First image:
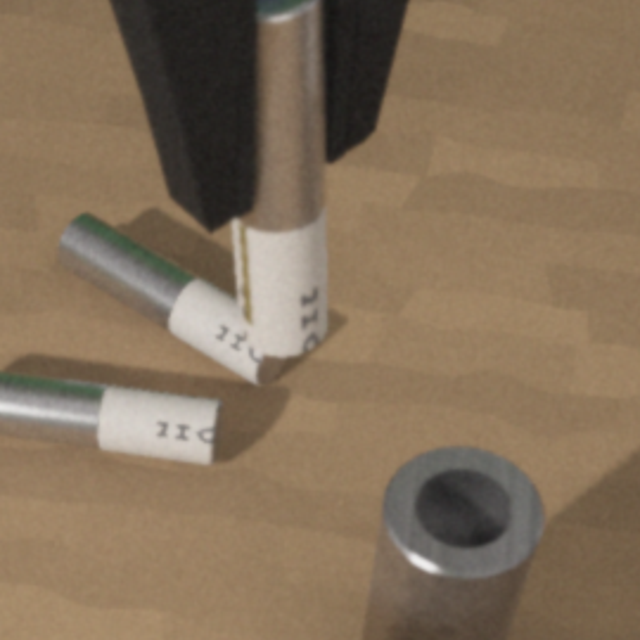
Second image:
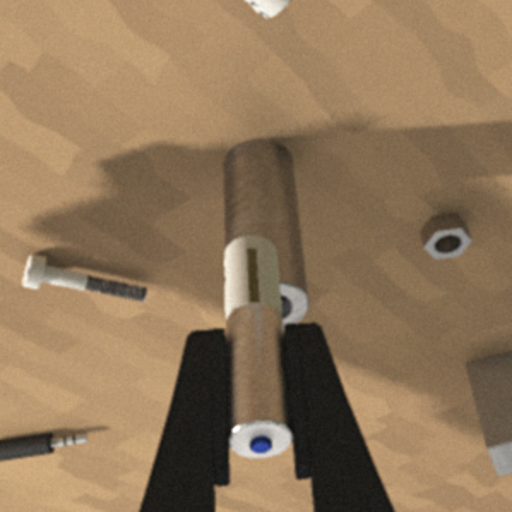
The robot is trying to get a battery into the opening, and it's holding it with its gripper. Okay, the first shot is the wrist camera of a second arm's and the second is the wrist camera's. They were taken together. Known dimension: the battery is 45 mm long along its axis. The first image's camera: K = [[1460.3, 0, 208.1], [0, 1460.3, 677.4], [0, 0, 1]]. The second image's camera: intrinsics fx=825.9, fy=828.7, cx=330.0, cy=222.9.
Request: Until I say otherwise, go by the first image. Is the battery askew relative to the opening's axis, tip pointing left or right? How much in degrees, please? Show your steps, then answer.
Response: Tip at (284, 327)
30 mm back along its center line: (274, 112)
If it were straight, that would be at (292, 126)
The difference has a component of 21.2 px left
At about 9.61 px/mm, that's 21.2 / 9.61 = 2.2 mm
Its back end leans asin(2.2 / 30) = 4° that way, so its tip points right
=> Right, 4°

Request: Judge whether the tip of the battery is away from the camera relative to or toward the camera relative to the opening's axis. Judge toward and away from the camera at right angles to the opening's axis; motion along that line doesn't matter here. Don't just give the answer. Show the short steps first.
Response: The first image: tip at (284, 327), opening at (463, 508)
The second image: tip at (250, 253), opening at (268, 308)
Let g be the gap along the axis, d the offset away from the first image's camera, and s the offset to the right in the first image
s ≈ -24.1 mm
In the first image it looks 16.7 mm out along the axis: 0.59 g + 0.8 d + 0.09 s = 16.7
In the second image it looks -11.2 mm out along the axis: 0.8 g - 0.4 d + 0.46 s = -11.2
Solving: g = 8.5 mm, d = 17.3 mm
=> Away

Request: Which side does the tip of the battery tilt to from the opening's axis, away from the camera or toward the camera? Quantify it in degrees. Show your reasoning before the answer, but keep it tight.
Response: Tip at (284, 327)
30 mm back along its center line: (274, 112)
If it were straight, that would be at (292, 126)
The difference has a component of 13.2 px away from the camera
At about 6.71 px/mm, that's 13.2 / 6.71 = 2.0 mm
Its back end leans asin(2.0 / 30) = 4° that way, so its tip points toward the camera
=> Toward, 4°
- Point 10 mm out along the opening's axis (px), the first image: (475, 456)
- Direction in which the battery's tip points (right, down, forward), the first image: [0.08, 0.55, 0.83]
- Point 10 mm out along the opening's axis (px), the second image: (270, 343)
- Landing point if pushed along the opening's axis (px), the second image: (249, 222)
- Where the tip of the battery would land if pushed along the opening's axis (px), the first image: (282, 374)

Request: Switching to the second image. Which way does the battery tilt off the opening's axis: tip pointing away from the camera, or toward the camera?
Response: Away

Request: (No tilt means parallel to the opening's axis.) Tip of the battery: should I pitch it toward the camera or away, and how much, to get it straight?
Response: Toward, 6°
